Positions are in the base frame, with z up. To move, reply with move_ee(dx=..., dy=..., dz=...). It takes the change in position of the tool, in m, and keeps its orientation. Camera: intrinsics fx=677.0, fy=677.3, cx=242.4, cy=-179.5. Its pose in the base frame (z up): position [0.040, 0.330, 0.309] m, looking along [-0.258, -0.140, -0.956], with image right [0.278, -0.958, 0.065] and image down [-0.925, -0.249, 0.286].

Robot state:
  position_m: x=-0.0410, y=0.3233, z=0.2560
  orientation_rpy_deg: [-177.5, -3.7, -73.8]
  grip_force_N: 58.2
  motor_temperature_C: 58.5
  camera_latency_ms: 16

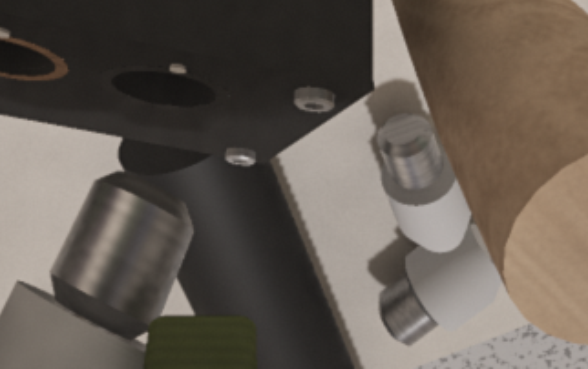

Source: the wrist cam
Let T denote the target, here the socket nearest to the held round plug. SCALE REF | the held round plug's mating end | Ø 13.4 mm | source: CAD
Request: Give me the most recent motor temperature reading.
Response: 58.5 C

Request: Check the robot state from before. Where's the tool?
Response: x=-0.0410, y=0.3233, z=0.2560

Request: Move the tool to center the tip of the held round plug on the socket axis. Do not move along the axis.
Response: move_ee(dx=0.0004, dy=0.0006, dz=0.0003)

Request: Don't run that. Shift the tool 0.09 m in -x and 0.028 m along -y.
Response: move_ee(dx=-0.0900, dy=-0.0280, dz=0.0000)
